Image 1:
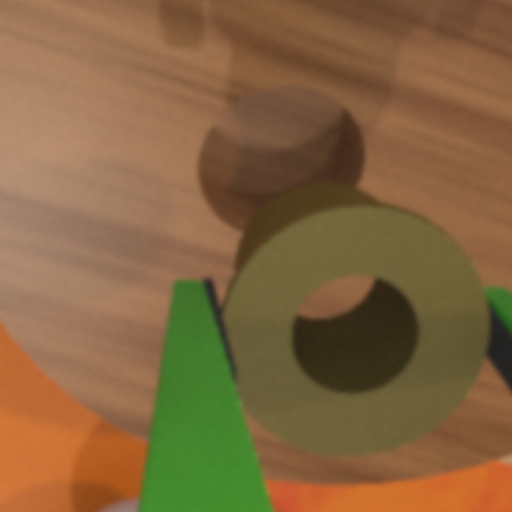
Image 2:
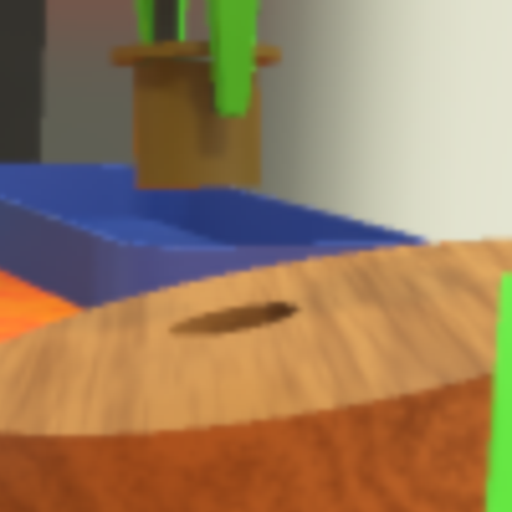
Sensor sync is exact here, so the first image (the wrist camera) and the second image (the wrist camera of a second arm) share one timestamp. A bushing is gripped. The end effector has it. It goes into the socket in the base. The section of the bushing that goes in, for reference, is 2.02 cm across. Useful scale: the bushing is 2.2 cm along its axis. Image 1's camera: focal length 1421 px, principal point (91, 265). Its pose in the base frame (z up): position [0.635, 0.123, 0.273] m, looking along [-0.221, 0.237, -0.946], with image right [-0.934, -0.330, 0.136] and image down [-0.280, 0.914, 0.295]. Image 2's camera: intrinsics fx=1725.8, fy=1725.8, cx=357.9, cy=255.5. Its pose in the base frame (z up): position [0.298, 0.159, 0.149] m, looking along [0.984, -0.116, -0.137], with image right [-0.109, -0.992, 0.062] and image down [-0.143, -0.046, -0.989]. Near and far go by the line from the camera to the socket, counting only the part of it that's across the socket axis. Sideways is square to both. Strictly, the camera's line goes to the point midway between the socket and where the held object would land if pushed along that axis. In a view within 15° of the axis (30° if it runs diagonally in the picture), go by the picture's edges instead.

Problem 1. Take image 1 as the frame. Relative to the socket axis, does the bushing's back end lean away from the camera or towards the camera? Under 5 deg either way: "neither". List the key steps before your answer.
If it were straight, the bushing would be seen about 32° from end-on
It's seen about 21° from end-on
Its back end leans 32 - 21 = 11° towards the camera, so its leading end points away from the camera
Answer: towards

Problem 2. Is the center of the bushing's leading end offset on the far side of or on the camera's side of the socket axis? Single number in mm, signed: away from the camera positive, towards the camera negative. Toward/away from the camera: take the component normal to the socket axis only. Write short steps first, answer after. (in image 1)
Image 1: leading end at (321, 266), socket at (281, 164)
Image 2: leading end at (198, 187), socket at (234, 319)
Let g be the gap along the axis, d the offset away from image 1's camera, and s the offset to the right in image 1
s ≈ -0.2 mm
In image 1 it looks 12.7 mm out along the axis: 0.46 g + 0.89 d = 12.7
In image 2 it looks 21.8 mm out along the axis: 0.98 g - 0.13 d - 0.13 s = 21.8
Solving: g = 22.6 mm, d = 2.6 mm
Answer: +2.6
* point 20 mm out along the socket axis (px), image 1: (311, 238)
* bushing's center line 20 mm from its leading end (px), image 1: (351, 328)
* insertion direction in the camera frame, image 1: [-0.06, -0.49, 0.87]
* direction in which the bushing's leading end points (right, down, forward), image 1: [0.00, -0.32, 0.95]
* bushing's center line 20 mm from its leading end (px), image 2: (196, 61)
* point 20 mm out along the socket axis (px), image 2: (213, 199)
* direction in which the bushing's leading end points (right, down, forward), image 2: [0.02, 1.00, 0.03]
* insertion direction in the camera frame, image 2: [0.16, 0.97, 0.16]
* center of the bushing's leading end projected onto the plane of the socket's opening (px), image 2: (222, 323)
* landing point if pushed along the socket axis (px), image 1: (286, 181)

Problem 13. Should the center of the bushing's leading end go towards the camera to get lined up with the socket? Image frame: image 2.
no

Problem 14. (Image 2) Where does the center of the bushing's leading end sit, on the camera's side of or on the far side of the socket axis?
camera's side

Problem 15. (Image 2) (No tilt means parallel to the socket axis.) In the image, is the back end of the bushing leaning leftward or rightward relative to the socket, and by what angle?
Rightward, 9°
